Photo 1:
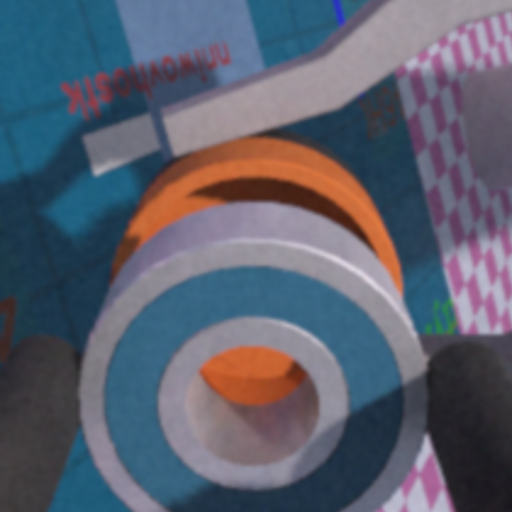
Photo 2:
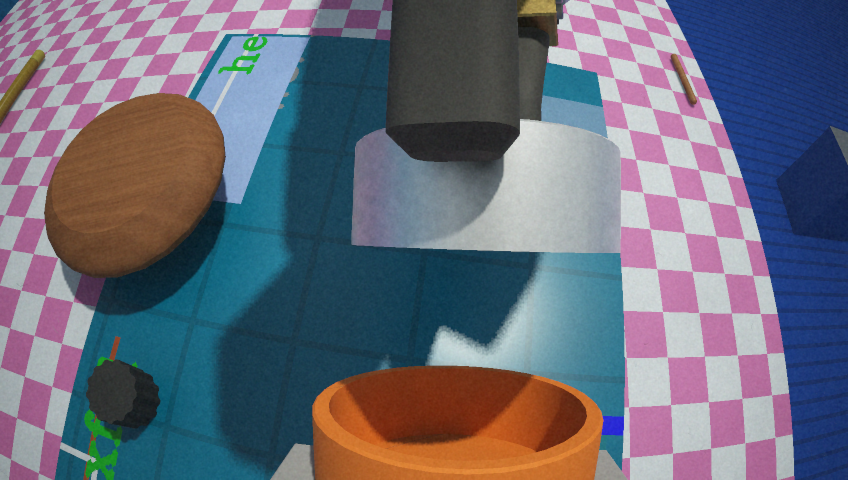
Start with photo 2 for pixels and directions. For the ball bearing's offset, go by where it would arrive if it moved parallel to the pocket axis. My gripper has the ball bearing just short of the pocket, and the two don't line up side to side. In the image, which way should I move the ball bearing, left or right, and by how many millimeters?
Left, 3 mm
